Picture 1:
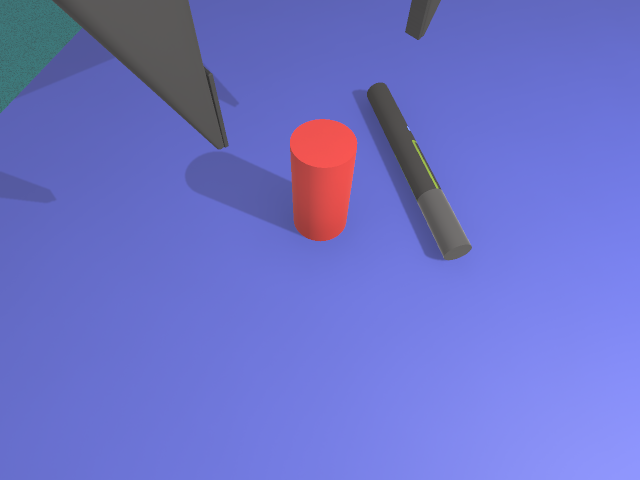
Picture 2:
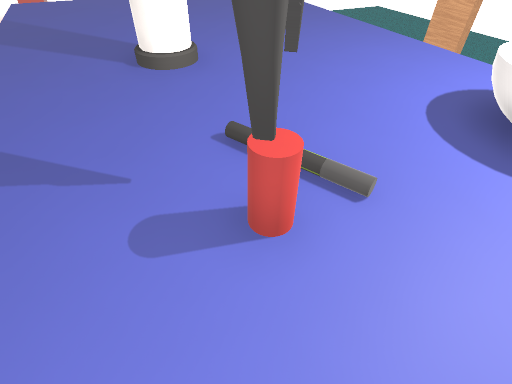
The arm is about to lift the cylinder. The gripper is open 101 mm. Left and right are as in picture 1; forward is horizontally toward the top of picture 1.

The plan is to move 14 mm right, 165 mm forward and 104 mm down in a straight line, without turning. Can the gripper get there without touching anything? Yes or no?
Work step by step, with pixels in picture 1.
Path of the gripper's tip: (327, 82) to (336, 62)
Height above the table: 97 mm to -7 mm
After 183 mm, a finger hits the table at (383, 41).
Answer: No
